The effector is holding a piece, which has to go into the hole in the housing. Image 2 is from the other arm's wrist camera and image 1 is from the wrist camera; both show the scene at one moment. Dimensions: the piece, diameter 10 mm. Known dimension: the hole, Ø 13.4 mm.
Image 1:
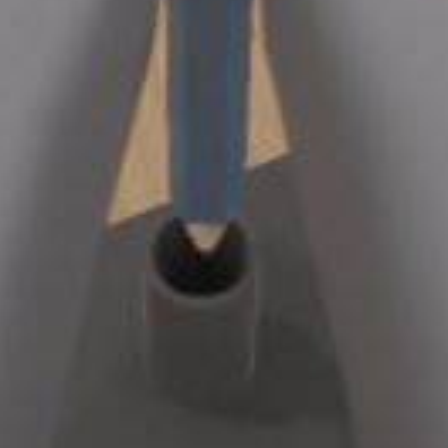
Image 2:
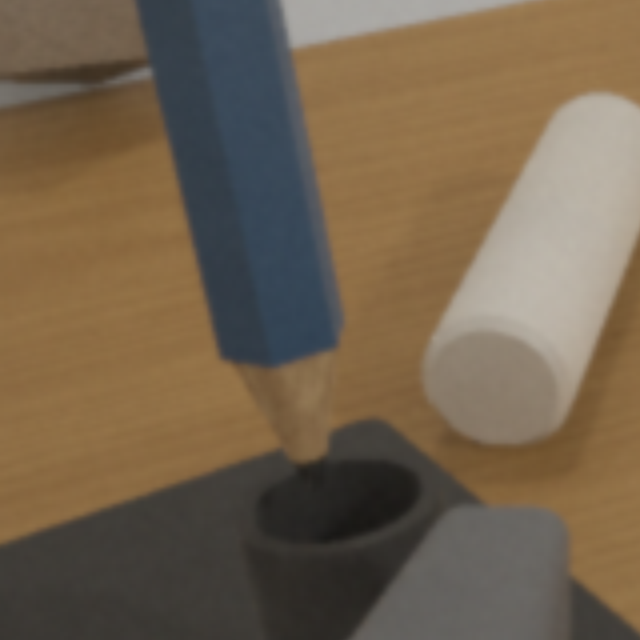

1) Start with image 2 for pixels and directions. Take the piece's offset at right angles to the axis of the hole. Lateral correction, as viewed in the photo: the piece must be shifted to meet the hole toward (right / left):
Right
